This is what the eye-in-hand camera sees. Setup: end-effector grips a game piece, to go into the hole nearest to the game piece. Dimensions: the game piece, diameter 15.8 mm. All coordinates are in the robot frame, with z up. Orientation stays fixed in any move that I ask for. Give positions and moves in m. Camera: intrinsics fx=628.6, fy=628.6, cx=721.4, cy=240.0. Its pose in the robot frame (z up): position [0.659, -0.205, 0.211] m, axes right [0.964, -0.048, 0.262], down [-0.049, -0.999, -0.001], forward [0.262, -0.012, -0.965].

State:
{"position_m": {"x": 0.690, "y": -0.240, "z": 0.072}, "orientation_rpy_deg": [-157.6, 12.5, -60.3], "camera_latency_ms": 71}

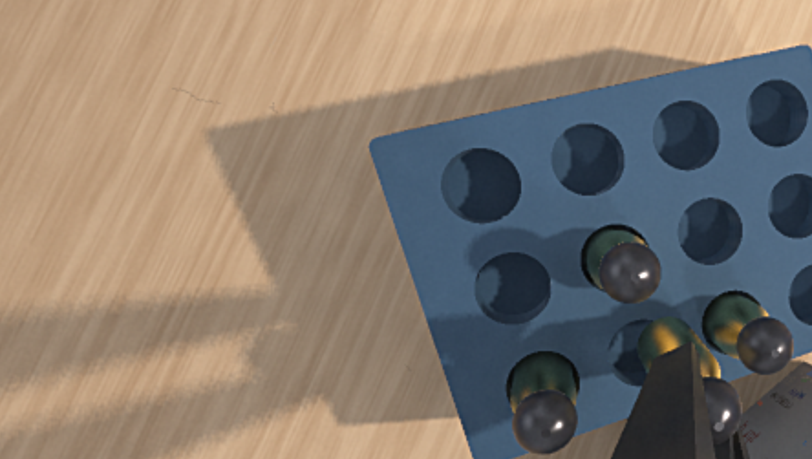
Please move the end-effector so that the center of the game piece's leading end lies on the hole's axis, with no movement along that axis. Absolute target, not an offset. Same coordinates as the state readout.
{"x": 0.684, "y": -0.243, "z": 0.072}
